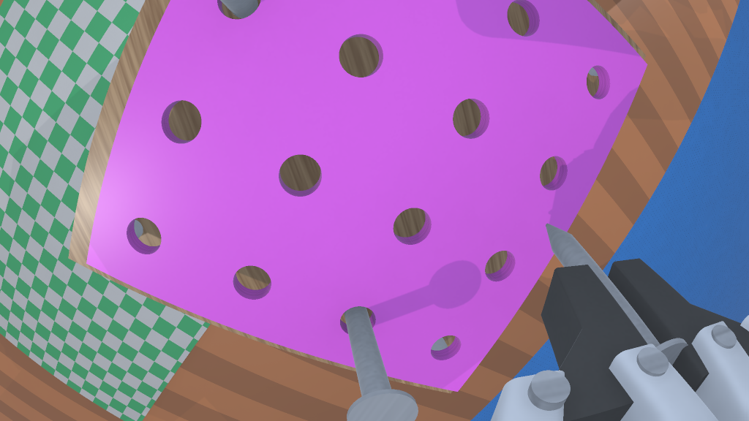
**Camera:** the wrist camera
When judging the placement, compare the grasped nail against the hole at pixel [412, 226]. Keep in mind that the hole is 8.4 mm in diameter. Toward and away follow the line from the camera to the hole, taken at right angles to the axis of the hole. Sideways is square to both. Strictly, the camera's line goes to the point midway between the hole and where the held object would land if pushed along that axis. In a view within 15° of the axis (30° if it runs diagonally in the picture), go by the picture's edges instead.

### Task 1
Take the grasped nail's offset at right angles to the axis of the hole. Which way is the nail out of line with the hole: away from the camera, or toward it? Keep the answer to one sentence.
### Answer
It is out of line away from the camera.
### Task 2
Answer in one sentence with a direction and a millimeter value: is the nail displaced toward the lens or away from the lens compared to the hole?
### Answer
It is displaced 24.8 mm away from the lens.
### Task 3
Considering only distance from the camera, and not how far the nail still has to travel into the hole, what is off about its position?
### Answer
It is too far from the camera
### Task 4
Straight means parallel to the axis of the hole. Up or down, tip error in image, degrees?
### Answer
Up 12°
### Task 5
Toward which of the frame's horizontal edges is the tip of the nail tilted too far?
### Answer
Toward the top edge
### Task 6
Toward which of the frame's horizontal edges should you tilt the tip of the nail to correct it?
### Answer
Toward the bottom edge
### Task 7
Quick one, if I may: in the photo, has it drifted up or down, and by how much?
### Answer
Up, 19.1 mm
